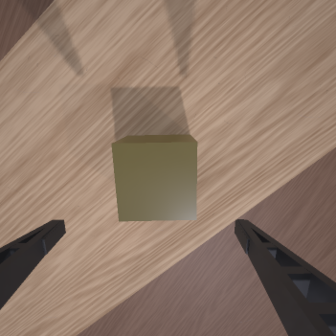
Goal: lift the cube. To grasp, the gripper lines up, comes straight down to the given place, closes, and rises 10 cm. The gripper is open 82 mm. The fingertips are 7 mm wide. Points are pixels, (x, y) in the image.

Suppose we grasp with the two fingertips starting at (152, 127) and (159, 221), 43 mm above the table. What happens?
It's held firmly, and lifts cleanly.
